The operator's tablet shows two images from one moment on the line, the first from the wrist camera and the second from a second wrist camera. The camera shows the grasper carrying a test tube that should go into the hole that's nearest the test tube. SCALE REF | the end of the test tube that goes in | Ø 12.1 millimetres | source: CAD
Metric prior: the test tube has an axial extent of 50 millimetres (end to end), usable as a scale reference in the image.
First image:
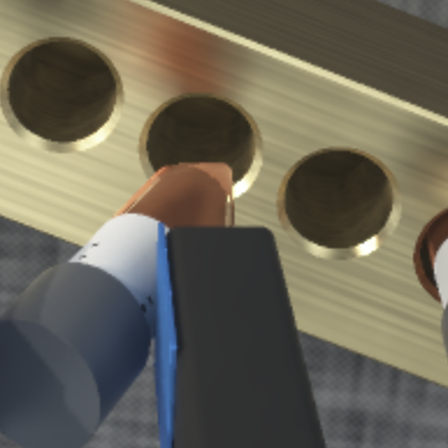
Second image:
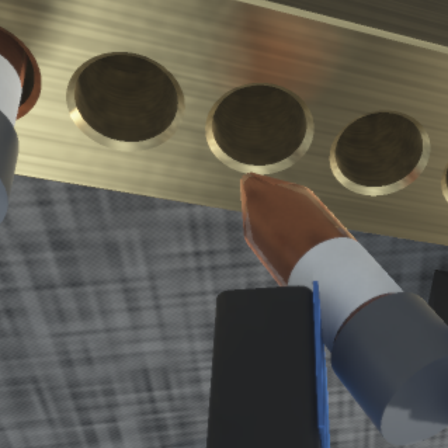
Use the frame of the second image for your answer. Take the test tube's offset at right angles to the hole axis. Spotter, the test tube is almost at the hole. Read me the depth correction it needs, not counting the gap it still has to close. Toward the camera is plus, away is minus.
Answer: +2.1 mm
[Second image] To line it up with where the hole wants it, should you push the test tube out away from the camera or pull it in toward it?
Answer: Pull in
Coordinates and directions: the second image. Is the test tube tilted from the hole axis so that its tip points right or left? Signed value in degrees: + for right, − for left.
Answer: -22
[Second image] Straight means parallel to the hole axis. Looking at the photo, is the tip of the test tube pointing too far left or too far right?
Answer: It's pointing too far left.
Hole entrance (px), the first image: [200, 150]
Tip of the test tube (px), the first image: [221, 172]
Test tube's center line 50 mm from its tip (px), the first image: [34, 387]
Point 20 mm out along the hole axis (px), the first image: [199, 225]
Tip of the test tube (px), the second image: [248, 180]
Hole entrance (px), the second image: [260, 130]
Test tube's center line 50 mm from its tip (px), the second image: [432, 400]
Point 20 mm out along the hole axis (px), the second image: [270, 209]
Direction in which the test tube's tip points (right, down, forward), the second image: [-0.53, -0.61, 0.59]
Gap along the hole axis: 10.1 mm
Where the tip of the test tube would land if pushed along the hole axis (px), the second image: [244, 143]
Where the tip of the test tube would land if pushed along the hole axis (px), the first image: [221, 137]
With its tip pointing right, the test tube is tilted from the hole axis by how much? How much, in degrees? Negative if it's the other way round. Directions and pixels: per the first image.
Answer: 22
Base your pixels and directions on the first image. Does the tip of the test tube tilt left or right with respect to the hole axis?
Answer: Right
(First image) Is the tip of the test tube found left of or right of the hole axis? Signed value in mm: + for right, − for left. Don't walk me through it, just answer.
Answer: 2.8
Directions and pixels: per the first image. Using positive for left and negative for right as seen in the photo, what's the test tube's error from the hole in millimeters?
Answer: -2.8 mm
